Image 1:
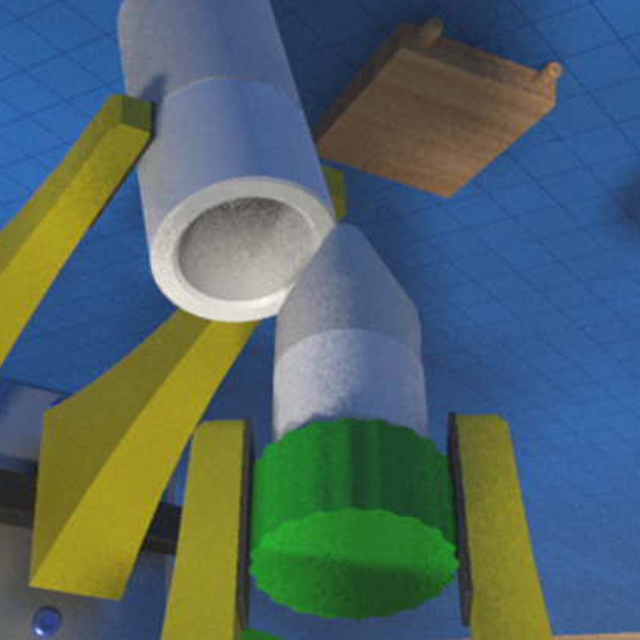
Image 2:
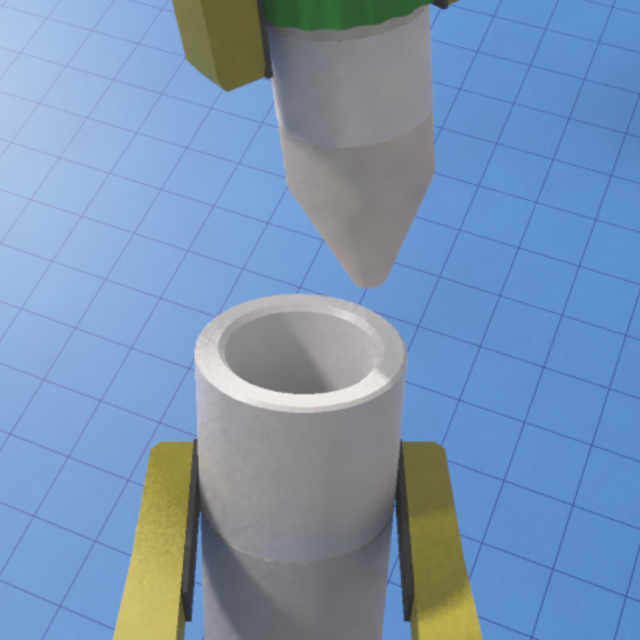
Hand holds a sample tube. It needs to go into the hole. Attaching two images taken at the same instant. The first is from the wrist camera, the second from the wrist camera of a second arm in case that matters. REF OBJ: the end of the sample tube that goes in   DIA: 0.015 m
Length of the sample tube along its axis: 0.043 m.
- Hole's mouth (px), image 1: [247, 254]
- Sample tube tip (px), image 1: [345, 236]
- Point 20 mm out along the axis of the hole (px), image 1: [275, 381]
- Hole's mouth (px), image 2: [301, 345]
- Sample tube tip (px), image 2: [369, 277]
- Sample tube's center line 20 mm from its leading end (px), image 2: [355, 113]
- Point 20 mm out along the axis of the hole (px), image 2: [306, 166]
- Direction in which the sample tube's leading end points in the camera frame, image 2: [0.11, 0.76, 0.64]
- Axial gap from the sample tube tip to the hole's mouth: 3 mm
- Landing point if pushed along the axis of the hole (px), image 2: [367, 303]
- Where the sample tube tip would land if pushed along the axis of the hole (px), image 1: [339, 217]

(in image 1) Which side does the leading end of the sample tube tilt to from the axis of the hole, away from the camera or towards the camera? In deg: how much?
1 degree towards

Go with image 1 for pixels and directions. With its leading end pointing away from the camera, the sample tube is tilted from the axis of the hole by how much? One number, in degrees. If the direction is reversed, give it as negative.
-1

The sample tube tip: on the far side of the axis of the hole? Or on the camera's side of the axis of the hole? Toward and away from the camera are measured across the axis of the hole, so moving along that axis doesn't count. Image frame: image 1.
Camera's side

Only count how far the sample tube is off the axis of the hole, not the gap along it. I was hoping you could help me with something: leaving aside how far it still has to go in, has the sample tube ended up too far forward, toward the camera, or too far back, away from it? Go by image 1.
forward

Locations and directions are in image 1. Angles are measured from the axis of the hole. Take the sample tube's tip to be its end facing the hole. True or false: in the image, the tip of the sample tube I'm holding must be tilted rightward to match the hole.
False

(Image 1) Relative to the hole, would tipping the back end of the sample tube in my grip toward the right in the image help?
Yes
